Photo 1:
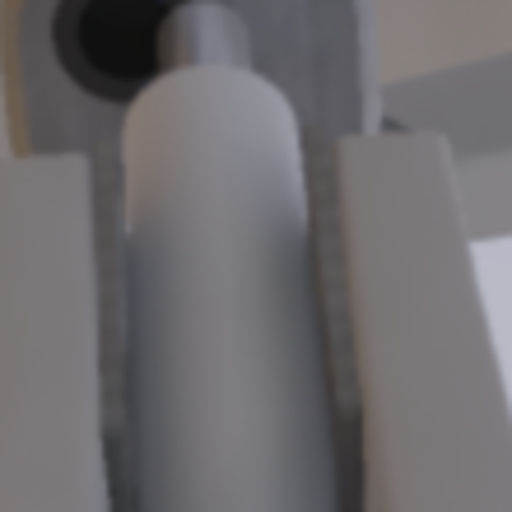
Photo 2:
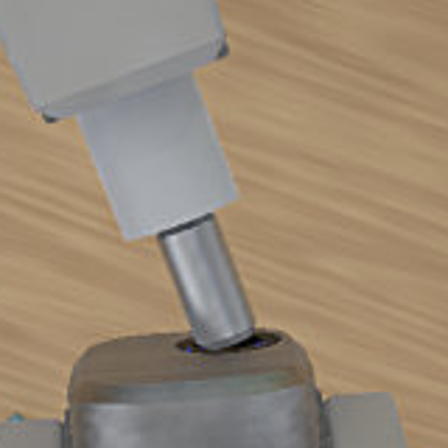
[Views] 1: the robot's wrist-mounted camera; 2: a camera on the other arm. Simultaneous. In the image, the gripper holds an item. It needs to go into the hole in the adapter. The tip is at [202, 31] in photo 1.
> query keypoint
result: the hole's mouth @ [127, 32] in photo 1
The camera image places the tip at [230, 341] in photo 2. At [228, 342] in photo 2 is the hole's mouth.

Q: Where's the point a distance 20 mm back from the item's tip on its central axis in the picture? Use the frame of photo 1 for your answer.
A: [217, 230]
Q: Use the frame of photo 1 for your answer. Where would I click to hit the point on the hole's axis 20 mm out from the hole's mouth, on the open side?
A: [133, 141]
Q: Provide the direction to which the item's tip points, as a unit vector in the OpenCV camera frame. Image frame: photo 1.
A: [-0.12, -0.67, 0.73]
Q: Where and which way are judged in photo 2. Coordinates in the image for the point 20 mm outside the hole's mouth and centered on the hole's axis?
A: [208, 105]
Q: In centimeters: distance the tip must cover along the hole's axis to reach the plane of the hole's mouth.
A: 0.10 cm
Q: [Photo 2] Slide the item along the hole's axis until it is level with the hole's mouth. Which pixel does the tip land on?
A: [231, 352]
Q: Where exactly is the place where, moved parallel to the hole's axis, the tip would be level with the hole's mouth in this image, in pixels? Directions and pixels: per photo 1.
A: [201, 26]
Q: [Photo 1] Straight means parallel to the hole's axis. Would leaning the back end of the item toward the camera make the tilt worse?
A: No
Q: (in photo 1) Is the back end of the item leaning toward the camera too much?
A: No
